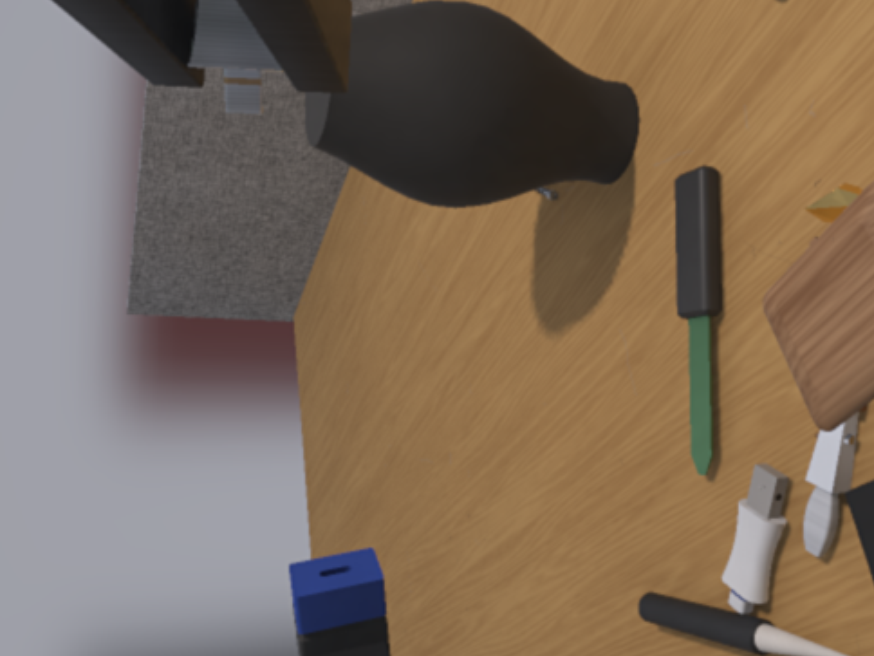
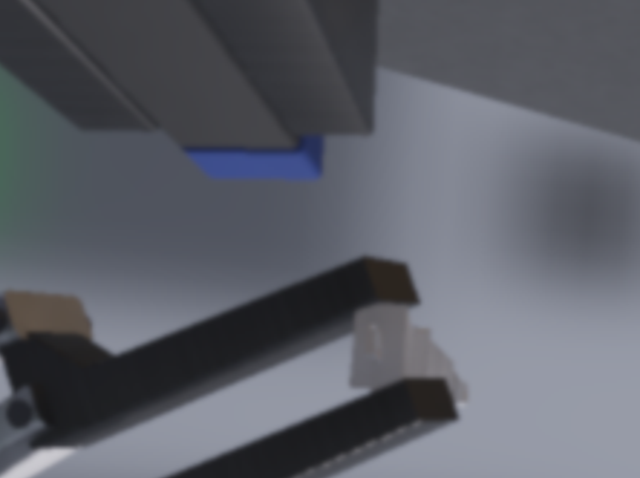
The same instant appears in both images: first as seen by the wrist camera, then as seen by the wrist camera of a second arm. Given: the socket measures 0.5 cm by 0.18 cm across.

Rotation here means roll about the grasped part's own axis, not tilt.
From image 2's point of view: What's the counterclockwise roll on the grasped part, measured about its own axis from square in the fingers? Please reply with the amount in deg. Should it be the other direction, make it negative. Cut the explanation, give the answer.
-23
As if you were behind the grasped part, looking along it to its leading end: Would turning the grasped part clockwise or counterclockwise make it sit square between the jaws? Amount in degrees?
23° clockwise
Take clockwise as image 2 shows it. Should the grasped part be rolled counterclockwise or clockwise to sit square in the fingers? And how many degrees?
23° counterclockwise
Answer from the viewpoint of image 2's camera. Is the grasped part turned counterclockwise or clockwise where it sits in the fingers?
Clockwise
